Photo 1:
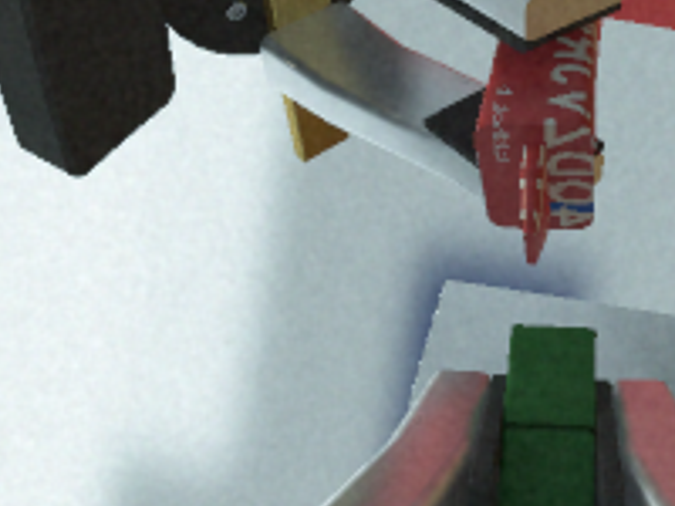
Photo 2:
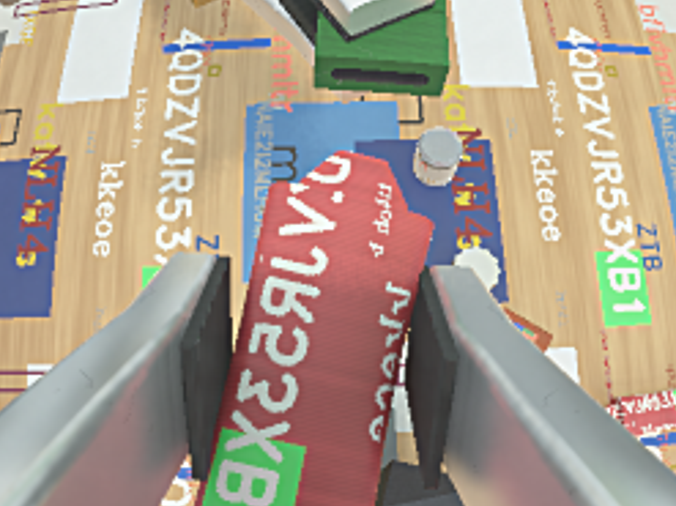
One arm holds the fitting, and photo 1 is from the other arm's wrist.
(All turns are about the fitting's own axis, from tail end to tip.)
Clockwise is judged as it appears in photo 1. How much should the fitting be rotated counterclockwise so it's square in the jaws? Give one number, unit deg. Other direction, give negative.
-4
